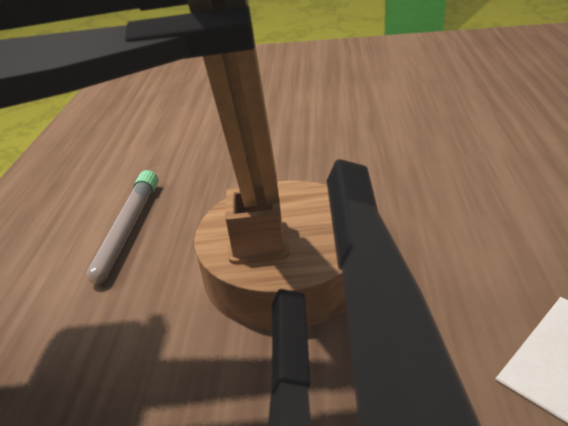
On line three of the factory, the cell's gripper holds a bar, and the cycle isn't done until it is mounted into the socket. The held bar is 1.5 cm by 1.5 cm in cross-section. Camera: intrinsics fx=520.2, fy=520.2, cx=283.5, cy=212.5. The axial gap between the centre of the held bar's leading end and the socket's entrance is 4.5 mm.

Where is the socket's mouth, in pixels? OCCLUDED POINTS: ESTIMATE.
(252, 200)
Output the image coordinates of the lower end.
(260, 190)
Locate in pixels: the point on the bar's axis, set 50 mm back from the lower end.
(243, 108)
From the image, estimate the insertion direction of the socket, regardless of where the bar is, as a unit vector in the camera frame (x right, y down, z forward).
[0.09, 0.80, 0.59]
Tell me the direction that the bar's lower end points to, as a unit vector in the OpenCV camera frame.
[0.09, 0.53, 0.84]
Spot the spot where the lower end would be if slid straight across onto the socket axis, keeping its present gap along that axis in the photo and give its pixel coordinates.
(251, 192)
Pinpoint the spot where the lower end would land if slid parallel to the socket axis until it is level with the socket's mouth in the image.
(261, 199)
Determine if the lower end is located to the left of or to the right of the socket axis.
Right
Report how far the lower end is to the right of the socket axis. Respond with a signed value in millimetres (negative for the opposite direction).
4.2
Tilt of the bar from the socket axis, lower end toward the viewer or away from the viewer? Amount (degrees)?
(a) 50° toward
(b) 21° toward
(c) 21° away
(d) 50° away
c
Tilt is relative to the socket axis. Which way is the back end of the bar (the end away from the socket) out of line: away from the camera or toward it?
Toward it
